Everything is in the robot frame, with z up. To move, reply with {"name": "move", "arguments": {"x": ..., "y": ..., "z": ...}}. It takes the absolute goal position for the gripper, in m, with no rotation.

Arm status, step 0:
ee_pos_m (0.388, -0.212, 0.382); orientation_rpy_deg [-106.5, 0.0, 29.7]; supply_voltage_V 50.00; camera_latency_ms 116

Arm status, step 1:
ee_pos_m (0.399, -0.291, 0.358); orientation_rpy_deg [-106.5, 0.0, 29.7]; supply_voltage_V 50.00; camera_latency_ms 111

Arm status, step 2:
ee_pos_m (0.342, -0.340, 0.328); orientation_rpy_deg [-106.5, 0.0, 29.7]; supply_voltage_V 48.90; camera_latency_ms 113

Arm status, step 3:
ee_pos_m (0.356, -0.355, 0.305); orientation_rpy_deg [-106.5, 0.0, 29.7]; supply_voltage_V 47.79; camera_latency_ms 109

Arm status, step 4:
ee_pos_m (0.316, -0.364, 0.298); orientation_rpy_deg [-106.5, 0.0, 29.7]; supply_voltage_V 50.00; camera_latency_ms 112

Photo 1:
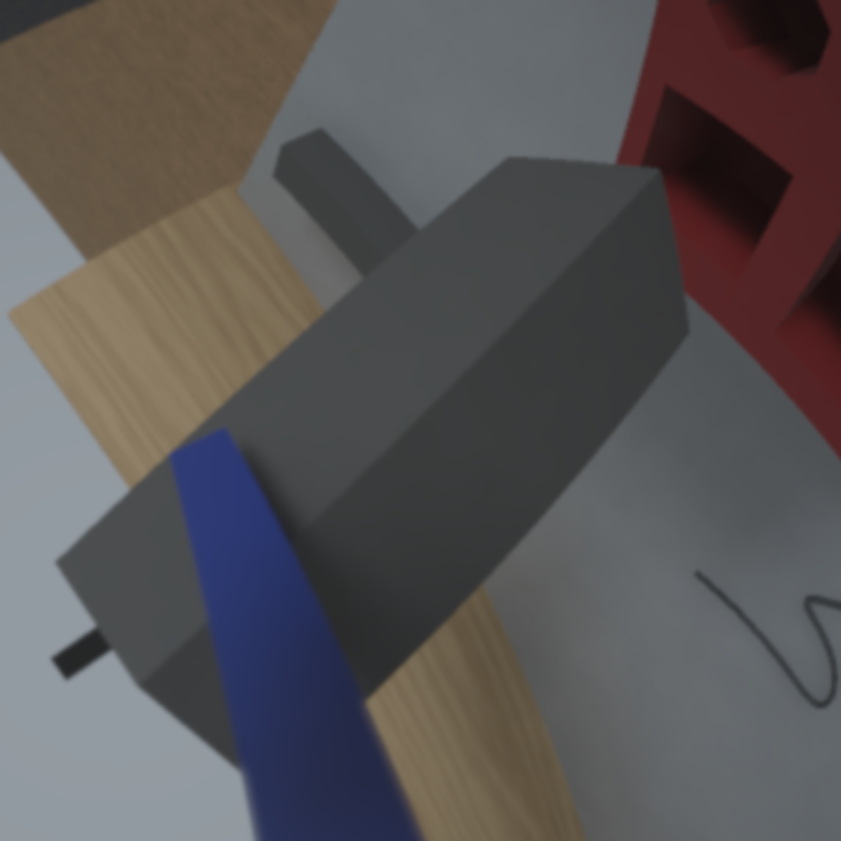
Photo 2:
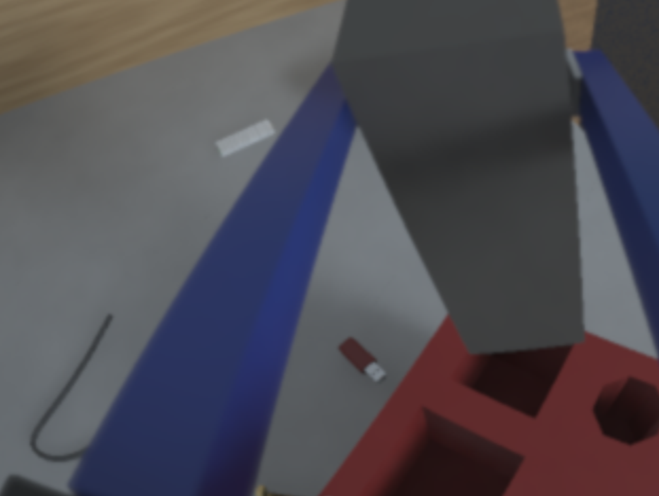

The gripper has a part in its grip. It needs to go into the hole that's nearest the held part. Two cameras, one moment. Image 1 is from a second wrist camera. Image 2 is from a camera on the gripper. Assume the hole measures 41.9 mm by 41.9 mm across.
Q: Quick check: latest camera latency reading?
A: 112 ms

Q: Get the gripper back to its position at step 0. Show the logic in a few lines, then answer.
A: Now at (0.316, -0.364, 0.298)
Move by (0.072, 0.152, 0.084)
x: 0.316 + 0.072 = 0.388
y: -0.364 + 0.152 = -0.212
z: 0.298 + 0.084 = 0.382
Final answer: {"name": "move", "arguments": {"x": 0.388, "y": -0.212, "z": 0.382}}
